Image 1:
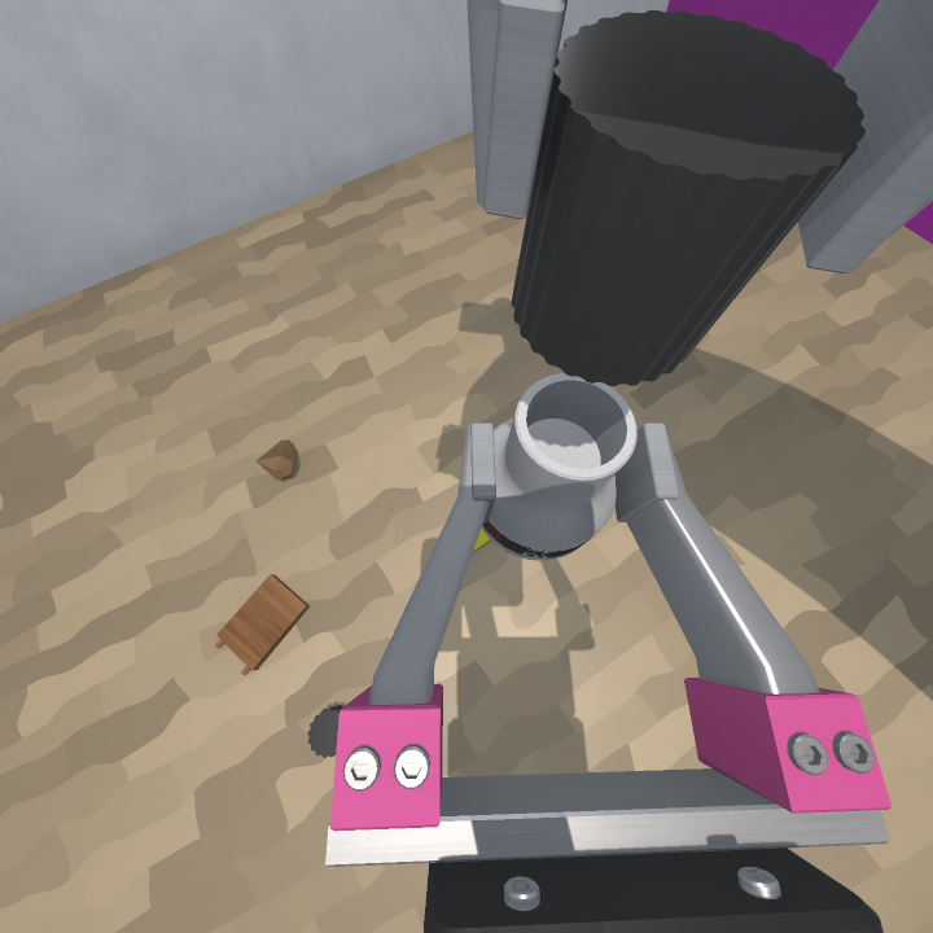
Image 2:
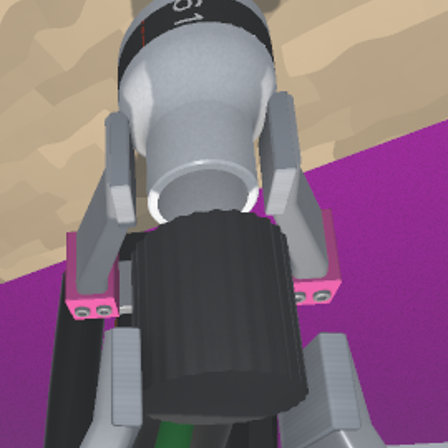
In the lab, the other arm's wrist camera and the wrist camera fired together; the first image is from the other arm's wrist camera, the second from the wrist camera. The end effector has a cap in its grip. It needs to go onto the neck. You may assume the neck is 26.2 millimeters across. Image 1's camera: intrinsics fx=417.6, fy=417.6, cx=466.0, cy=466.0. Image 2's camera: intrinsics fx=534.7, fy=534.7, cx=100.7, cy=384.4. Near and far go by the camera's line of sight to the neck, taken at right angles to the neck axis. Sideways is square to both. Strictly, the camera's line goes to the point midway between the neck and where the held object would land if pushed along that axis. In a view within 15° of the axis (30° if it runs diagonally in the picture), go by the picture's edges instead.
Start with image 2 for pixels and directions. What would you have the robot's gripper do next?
Shift the cap 10 mm farther from the camera. Then slide it straight on.
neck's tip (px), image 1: (576, 422)
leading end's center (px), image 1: (603, 309)
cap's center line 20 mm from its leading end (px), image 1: (656, 192)
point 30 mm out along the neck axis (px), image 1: (633, 319)
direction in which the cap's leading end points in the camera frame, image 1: [-0.04, 0.41, 0.91]
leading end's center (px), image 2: (207, 258)
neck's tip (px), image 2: (202, 201)
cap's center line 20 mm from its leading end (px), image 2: (214, 346)
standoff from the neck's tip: 22 mm
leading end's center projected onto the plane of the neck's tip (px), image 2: (201, 173)
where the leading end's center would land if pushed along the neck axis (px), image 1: (569, 384)
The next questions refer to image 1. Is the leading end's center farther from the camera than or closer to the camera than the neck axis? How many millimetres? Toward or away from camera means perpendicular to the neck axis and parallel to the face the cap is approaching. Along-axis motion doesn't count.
8 mm farther
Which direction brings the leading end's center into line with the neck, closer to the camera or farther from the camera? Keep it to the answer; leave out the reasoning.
closer
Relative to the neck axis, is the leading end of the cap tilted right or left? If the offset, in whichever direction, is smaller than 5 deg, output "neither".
neither
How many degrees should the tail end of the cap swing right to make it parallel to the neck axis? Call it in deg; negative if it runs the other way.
0
